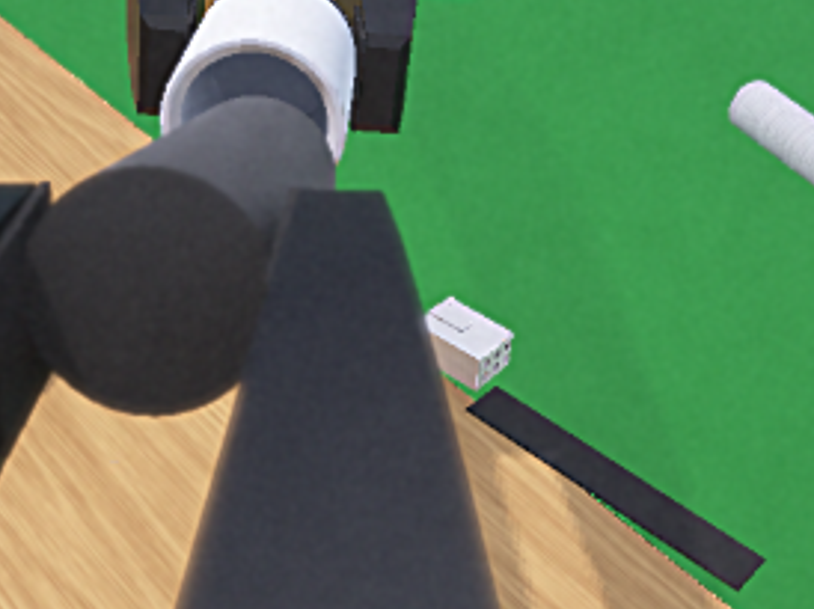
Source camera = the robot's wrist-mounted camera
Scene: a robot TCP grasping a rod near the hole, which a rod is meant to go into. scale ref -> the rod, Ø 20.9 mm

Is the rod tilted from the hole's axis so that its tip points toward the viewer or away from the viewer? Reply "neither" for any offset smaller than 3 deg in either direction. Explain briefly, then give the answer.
If it were straight, the rod would be seen about 23° from end-on
It's seen about 11° from end-on
Its tail end leans 23 - 11 = 12° toward the viewer, so its tip points away from the viewer
Final answer: Away

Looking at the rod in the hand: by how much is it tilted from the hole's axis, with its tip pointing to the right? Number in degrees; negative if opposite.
+5

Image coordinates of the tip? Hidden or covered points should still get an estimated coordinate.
(255, 177)

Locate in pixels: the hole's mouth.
(253, 126)

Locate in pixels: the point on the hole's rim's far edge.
(233, 191)

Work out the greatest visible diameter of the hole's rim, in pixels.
150 px

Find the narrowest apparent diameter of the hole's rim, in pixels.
138 px

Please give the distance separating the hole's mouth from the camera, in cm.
18.6 cm

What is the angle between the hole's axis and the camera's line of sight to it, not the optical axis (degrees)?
21 deg

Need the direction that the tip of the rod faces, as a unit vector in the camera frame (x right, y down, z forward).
[0.04, -0.18, 0.98]

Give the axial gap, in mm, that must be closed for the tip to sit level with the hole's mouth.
17.5 mm

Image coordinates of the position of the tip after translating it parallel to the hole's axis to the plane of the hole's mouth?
(269, 130)

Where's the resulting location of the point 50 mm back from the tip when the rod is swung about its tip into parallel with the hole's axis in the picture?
(197, 377)

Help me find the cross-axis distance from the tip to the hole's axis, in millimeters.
2.3 mm
